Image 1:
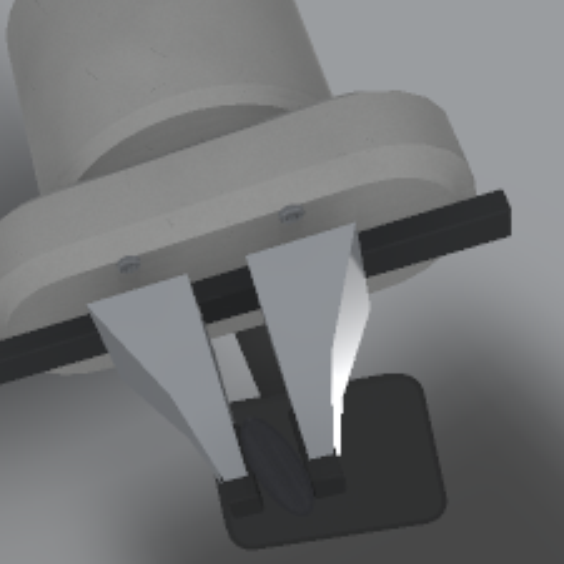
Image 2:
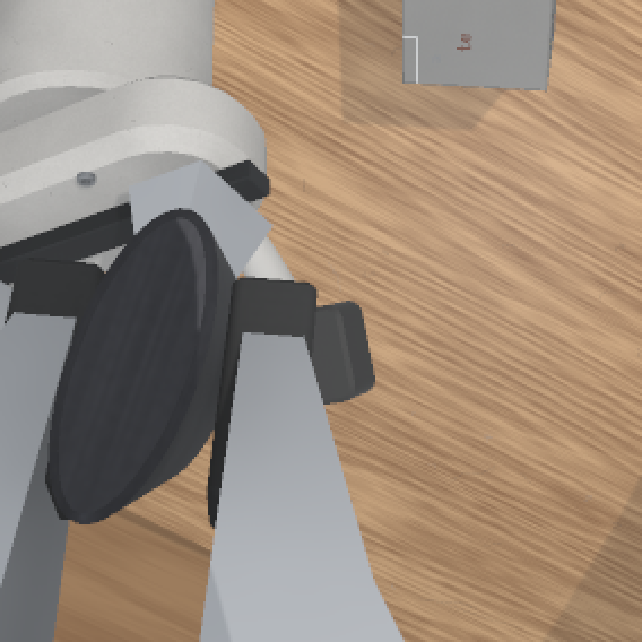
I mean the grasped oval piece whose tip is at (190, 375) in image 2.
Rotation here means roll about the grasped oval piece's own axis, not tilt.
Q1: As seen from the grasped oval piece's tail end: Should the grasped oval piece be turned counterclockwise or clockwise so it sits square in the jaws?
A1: Counterclockwise
